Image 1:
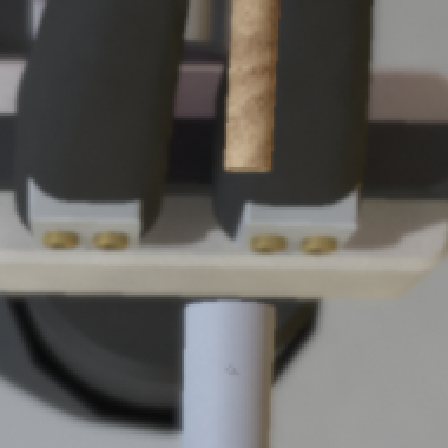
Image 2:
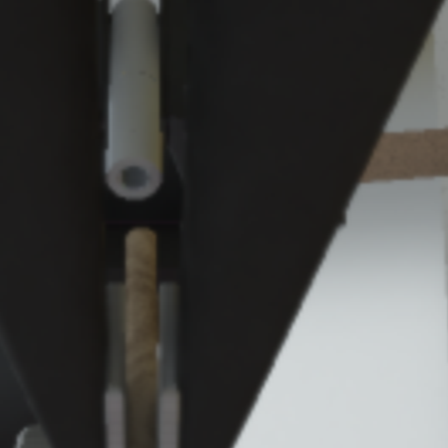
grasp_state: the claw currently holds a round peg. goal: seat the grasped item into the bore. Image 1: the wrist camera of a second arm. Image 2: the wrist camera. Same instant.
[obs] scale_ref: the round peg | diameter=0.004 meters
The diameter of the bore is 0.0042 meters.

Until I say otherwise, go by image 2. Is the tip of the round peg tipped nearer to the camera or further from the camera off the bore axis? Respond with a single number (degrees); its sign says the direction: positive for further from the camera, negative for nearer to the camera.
-8
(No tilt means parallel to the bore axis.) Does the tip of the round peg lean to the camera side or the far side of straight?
It leans to the camera side, by 8°.
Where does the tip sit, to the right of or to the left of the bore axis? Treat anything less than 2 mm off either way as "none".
none
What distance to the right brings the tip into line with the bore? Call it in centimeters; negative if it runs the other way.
-0.12
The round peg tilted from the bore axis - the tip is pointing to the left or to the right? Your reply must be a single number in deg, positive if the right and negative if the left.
0
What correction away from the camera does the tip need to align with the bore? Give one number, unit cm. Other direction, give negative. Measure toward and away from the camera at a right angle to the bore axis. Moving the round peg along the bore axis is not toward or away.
0.00
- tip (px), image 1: (247, 169)
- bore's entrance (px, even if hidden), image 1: (230, 307)
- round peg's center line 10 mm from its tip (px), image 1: (253, 47)
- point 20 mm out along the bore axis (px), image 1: (237, 75)
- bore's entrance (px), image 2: (134, 178)
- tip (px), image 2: (142, 237)
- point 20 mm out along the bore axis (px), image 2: (133, 279)
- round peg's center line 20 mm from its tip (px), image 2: (142, 360)
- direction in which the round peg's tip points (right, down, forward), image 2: [0.00, -0.90, 0.43]
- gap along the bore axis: 1.20 cm
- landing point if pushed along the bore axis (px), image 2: (142, 178)
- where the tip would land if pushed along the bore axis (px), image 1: (243, 307)
